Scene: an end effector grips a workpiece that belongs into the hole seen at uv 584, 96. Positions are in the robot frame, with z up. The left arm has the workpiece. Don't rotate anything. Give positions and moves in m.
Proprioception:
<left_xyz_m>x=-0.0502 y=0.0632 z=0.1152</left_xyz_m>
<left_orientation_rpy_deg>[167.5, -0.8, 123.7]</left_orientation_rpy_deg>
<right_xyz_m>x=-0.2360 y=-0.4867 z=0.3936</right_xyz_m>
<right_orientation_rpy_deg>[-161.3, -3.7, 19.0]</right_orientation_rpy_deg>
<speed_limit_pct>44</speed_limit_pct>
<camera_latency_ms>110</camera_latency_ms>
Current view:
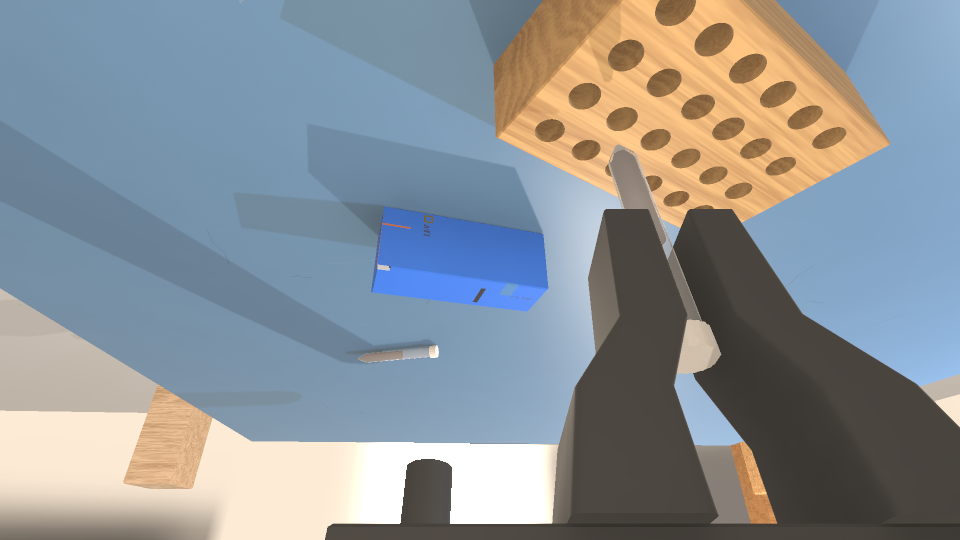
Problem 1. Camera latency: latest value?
110 ms

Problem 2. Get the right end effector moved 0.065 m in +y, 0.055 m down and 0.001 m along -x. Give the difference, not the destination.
x=-0.0010 y=0.0650 z=-0.0550

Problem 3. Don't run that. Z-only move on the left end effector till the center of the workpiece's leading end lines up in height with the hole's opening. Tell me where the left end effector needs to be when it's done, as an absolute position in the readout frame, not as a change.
x=-0.0502 y=0.0632 z=0.1057
